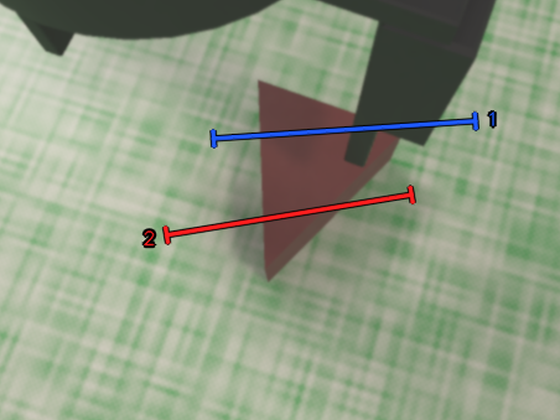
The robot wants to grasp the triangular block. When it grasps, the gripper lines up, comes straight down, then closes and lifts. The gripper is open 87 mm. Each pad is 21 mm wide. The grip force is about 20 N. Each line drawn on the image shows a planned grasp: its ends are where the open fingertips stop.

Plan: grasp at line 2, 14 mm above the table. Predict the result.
It's held firmly, and lifts cleanly.
